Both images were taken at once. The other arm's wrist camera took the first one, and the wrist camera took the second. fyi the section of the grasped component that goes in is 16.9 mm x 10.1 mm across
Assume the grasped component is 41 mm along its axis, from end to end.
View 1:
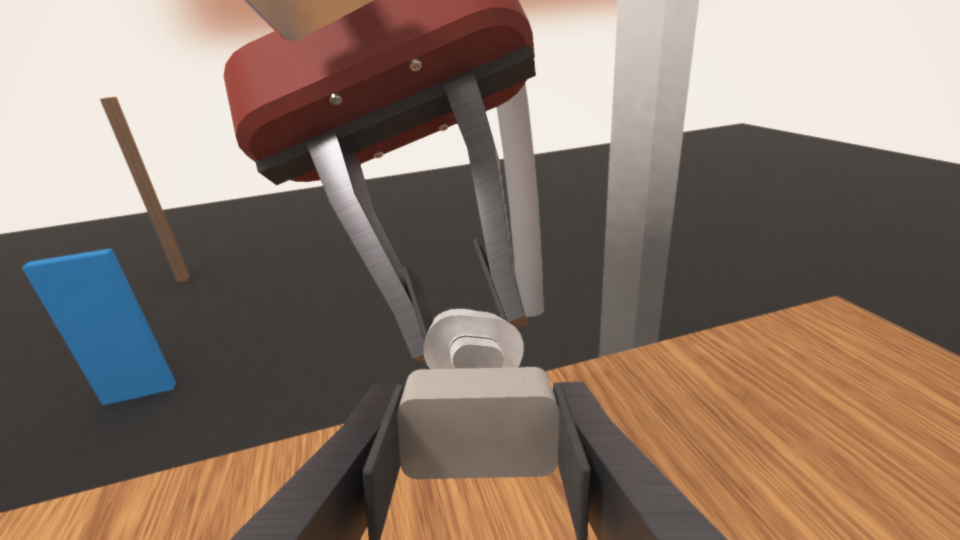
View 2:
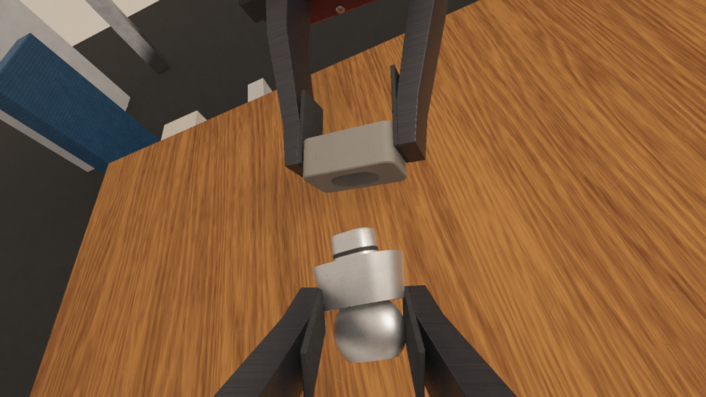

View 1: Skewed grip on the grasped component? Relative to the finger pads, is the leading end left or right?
right
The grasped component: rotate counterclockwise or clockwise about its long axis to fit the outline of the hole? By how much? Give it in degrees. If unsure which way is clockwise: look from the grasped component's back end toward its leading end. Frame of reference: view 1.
clockwise, 10 deg
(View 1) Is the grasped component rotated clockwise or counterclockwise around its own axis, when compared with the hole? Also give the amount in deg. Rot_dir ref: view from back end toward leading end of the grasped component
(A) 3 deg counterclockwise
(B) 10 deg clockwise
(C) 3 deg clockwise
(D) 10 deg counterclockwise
D
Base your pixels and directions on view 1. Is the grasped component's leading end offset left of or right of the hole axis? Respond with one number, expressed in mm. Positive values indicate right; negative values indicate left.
0.2
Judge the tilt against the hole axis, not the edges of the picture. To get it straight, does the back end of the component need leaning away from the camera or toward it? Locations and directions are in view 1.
Toward the camera
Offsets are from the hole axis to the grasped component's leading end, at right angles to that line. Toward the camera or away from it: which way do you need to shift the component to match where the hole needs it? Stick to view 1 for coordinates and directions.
Away
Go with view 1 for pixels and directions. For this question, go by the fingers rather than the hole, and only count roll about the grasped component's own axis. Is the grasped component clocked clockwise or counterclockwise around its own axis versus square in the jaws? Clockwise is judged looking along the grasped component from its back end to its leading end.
counterclockwise
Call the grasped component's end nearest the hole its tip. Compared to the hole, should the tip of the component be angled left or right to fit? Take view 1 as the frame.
Left.
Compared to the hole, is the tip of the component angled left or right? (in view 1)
Right.
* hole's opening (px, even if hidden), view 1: (478, 405)
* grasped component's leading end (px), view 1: (478, 360)
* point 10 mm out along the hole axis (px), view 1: (478, 387)
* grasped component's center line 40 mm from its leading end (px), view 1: (464, 323)
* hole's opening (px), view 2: (355, 179)
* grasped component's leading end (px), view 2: (352, 233)
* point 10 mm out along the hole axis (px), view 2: (355, 204)
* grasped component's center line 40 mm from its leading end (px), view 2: (372, 355)
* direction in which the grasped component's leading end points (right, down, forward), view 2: [-0.16, -0.93, 0.32]
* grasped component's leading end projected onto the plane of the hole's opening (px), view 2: (351, 177)
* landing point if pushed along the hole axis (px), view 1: (479, 394)
